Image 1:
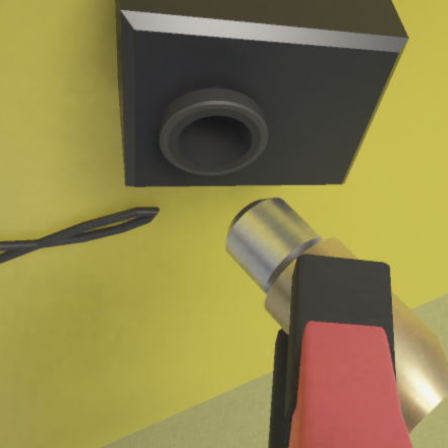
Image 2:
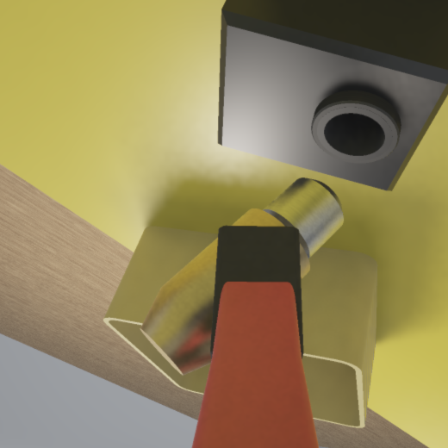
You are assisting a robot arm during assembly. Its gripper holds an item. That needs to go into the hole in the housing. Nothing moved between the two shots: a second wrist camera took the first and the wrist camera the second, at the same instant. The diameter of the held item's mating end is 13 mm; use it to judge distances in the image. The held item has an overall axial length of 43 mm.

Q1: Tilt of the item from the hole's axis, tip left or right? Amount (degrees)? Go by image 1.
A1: Left, 29°
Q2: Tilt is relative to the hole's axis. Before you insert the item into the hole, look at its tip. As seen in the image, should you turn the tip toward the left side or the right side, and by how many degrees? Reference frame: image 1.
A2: The right side, 29 degrees
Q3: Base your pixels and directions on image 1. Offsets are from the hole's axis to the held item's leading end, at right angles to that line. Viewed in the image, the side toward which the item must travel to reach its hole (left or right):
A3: Left
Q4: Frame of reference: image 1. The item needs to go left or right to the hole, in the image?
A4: Left
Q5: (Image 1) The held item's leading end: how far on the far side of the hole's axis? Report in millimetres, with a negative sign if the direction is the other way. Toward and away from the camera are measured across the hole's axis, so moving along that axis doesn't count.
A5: 0
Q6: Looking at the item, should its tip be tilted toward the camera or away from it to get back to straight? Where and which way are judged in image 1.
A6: away
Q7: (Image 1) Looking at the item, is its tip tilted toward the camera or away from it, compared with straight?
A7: toward
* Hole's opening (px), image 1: x=215, y=142
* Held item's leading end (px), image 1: x=249, y=219
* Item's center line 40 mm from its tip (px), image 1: x=419, y=395
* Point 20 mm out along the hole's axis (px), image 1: x=231, y=231
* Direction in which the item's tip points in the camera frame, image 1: [-0.68, -0.66, 0.31]
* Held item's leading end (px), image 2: x=324, y=197
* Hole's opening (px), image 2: x=354, y=135
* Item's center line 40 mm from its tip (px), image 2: x=174, y=339
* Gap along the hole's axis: 18 mm
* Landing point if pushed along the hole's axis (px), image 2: x=339, y=133
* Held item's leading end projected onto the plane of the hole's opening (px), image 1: x=233, y=140
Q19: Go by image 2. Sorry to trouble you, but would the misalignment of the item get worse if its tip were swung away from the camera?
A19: No
